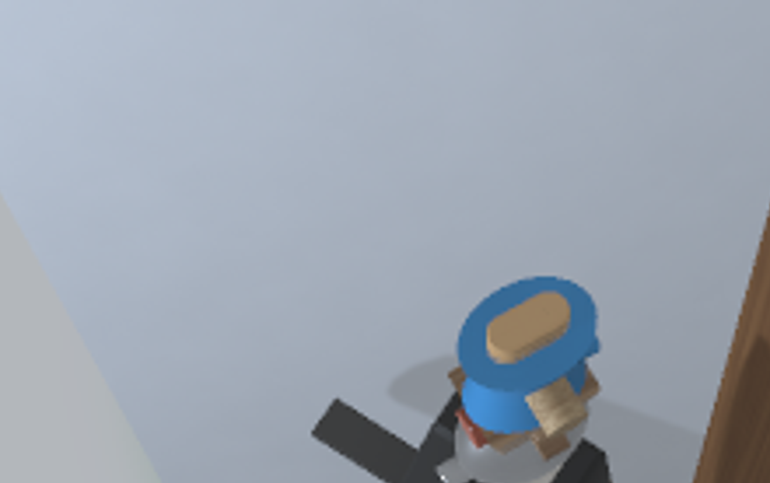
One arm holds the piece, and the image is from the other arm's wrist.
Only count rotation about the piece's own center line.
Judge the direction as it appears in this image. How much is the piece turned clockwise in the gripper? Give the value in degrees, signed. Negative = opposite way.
26
